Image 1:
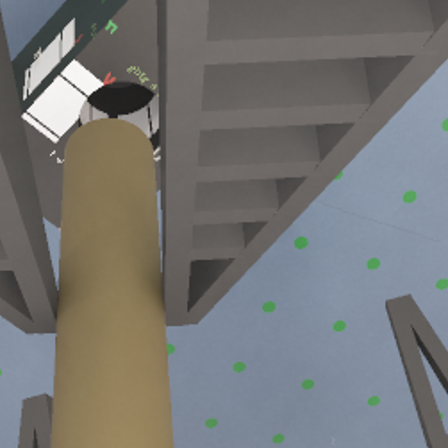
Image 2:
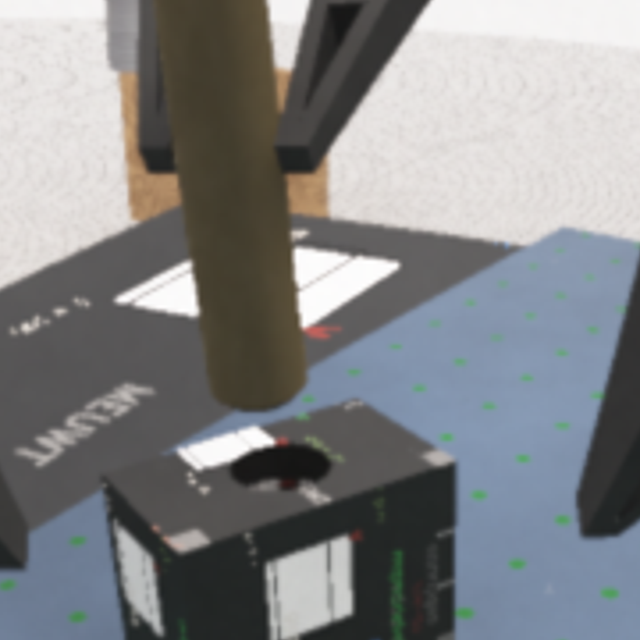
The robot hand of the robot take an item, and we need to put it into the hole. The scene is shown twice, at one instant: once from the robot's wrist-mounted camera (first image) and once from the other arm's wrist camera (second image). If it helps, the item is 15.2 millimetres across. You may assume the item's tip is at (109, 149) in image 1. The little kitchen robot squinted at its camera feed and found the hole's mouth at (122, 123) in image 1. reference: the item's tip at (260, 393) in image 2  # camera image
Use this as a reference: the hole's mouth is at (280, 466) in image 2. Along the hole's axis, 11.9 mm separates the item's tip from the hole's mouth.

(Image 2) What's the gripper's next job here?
Swing the item's rear end 4 degrees to the right and 6 degrees further from the camera, pivoting on its tip. Shift the item 2 mm to the right and 2 mm nearer to the camera. Then push it straight in.
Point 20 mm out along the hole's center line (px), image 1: (127, 175)
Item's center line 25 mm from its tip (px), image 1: (110, 241)
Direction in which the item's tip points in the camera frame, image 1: [-0.07, -0.64, 0.76]
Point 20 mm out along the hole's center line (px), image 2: (273, 347)
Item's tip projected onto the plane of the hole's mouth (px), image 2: (264, 462)
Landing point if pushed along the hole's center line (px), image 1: (107, 120)
